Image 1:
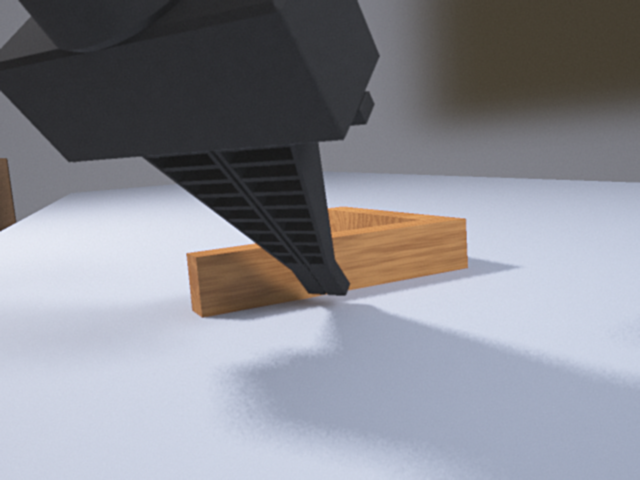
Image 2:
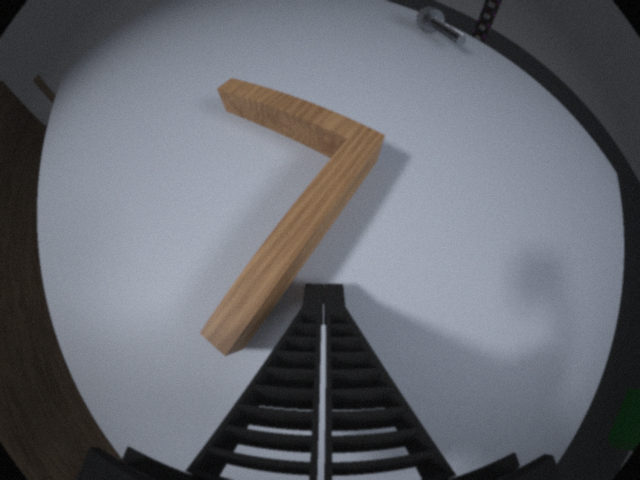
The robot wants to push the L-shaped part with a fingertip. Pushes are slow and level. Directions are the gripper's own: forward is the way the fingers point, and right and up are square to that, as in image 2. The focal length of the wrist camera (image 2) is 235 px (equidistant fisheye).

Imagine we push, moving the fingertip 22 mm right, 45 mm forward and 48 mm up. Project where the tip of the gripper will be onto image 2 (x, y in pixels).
(360, 179)

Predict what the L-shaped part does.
It slides along with almost no turn.

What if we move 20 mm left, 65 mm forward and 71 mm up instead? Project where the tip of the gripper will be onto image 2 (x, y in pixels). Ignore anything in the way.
(296, 142)
